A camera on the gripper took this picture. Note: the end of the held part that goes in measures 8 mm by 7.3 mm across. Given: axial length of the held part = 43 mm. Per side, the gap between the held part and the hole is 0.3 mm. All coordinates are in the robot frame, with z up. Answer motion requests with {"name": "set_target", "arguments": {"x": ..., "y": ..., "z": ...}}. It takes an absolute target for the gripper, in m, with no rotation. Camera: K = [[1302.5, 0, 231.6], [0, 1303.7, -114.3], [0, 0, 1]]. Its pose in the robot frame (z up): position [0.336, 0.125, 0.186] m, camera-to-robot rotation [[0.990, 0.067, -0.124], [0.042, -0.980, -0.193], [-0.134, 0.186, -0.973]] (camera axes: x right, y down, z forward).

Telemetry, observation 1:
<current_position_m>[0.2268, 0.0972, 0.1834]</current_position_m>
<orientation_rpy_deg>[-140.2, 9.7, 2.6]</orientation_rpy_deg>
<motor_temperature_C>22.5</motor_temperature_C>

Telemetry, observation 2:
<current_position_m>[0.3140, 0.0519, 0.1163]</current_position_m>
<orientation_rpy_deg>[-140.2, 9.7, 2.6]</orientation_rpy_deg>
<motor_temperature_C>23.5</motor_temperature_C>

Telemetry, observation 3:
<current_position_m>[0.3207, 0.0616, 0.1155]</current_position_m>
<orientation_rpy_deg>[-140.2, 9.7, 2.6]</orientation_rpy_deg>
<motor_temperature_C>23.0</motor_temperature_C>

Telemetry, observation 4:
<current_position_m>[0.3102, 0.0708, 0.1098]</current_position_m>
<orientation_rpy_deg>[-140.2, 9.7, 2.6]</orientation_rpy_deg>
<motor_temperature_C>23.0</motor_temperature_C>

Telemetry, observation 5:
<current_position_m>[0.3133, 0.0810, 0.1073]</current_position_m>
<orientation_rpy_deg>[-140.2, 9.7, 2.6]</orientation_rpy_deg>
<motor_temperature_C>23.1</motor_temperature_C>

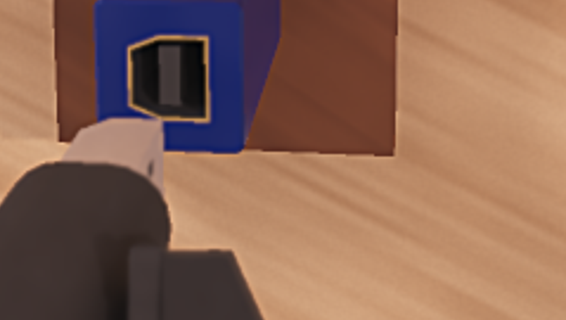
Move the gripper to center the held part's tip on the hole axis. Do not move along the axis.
{"name": "set_target", "arguments": {"x": 0.3133, "y": 0.0810, "z": 0.1073}}
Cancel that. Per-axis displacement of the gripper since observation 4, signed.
[0.0031, 0.0102, -0.0025]
